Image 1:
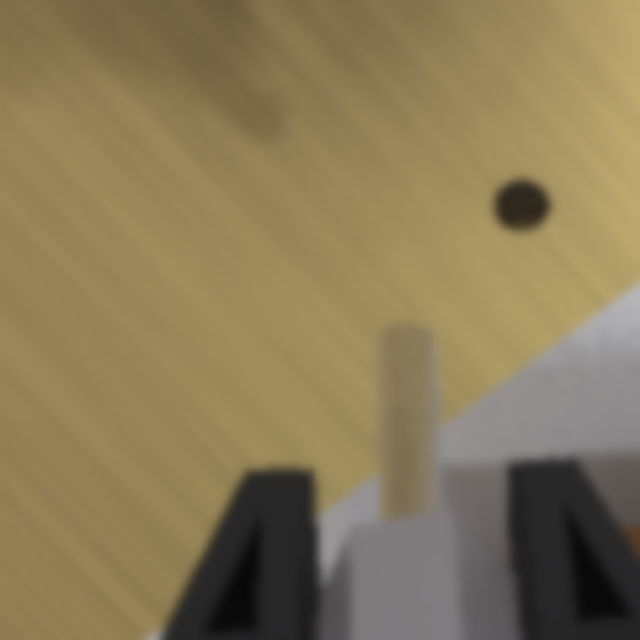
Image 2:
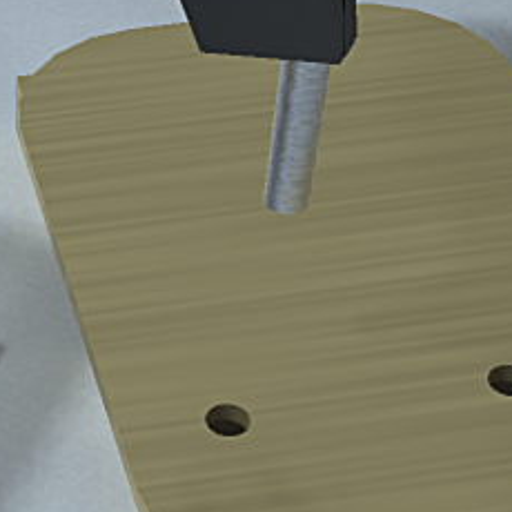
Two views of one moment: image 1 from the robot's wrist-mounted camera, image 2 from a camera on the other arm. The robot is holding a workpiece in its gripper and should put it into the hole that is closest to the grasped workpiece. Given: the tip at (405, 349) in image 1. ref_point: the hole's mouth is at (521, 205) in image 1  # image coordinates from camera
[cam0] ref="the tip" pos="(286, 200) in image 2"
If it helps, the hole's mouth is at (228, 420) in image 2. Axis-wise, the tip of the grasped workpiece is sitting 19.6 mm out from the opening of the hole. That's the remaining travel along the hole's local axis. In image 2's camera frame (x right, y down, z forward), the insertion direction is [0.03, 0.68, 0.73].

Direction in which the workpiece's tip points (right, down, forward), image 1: [0.01, -0.29, 0.96]
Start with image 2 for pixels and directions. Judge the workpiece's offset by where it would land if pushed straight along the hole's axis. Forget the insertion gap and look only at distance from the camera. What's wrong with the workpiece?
Too far from the camera.
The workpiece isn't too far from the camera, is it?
Yes, it is.
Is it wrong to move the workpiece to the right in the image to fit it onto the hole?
Yes
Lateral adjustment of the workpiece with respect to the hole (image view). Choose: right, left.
Left
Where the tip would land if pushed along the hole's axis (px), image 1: (399, 208)
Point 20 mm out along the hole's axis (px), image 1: (540, 349)
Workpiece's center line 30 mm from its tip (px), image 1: (417, 629)
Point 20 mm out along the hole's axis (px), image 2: (248, 255)
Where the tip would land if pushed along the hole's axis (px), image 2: (263, 361)
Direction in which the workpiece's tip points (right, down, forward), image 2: [0.03, 0.68, 0.73]
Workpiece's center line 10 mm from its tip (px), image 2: (299, 106)
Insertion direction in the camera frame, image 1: [0.01, -0.29, 0.96]
